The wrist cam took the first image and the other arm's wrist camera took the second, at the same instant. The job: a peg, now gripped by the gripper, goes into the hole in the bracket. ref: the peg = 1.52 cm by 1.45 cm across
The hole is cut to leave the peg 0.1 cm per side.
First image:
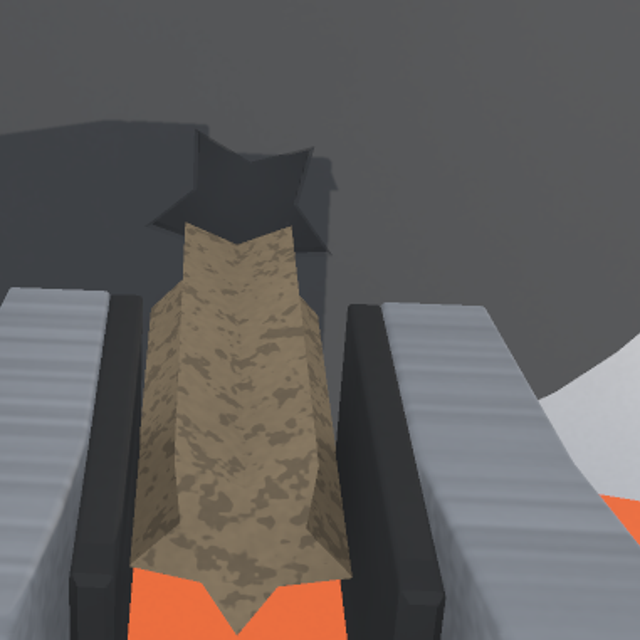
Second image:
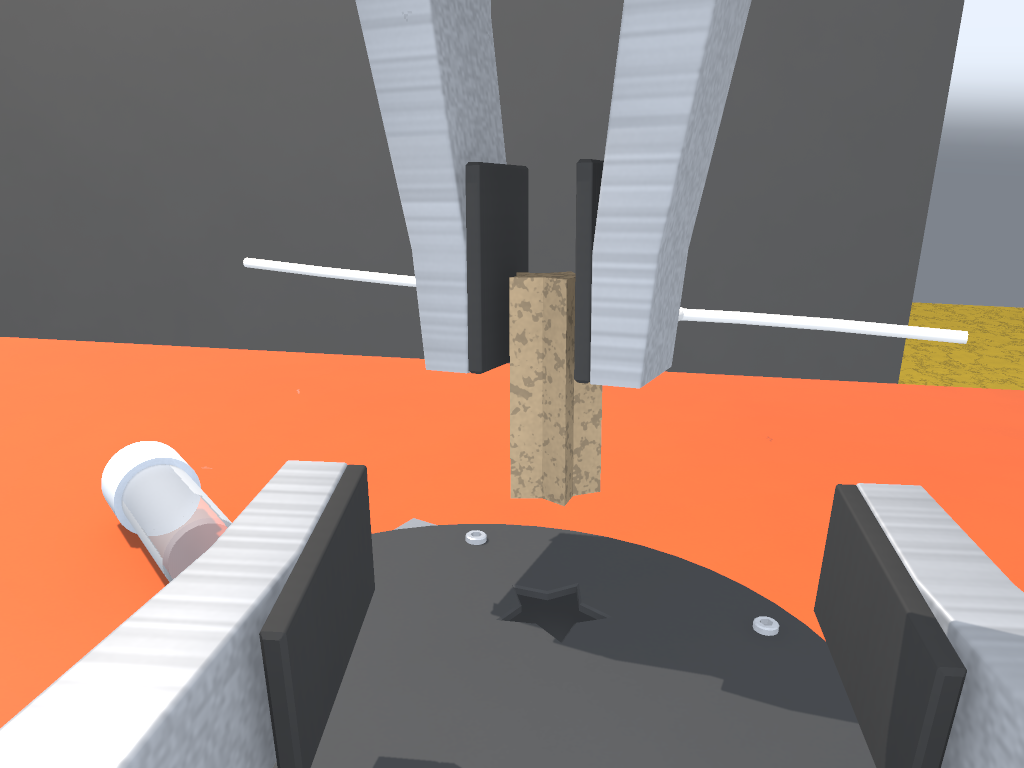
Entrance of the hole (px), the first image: [242, 213]
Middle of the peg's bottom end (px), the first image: [235, 288]
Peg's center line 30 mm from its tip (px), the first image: [240, 490]
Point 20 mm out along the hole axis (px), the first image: [232, 294]
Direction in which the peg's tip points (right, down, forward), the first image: [0.07, -0.39, 0.92]
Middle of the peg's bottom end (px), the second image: [552, 490]
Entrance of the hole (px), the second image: [552, 608]
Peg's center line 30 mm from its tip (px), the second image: [553, 311]
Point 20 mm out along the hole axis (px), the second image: [558, 504]
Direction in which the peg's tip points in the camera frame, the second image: [0.00, 0.98, 0.21]
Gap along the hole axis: 23.4 mm
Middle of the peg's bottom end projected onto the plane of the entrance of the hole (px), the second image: [545, 613]
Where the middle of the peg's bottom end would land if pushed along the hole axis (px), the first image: [247, 193]
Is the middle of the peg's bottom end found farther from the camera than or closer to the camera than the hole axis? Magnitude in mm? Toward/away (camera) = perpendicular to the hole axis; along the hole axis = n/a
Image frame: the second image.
Closer, 2.0 mm
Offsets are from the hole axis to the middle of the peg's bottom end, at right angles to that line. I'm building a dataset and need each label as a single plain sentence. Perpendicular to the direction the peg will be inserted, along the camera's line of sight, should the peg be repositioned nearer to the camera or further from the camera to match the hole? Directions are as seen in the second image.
It should be repositioned further from the camera.
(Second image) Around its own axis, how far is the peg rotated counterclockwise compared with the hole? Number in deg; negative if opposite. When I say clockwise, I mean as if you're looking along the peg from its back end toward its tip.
6
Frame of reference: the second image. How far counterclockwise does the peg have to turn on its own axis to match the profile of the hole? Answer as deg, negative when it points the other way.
-6
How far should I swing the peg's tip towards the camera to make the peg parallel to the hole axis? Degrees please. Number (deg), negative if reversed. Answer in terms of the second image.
-4
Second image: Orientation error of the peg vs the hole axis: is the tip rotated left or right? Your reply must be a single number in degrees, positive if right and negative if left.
3
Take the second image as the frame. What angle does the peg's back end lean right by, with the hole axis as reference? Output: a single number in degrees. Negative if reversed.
-3
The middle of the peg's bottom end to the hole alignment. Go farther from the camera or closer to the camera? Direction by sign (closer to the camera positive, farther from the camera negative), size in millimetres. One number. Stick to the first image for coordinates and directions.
-2.3
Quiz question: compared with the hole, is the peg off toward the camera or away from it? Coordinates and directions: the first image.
Toward it
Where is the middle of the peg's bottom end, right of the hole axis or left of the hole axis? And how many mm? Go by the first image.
Right, 0.2 mm
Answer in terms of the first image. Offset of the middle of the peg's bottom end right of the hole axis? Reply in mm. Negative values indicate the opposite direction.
0.2
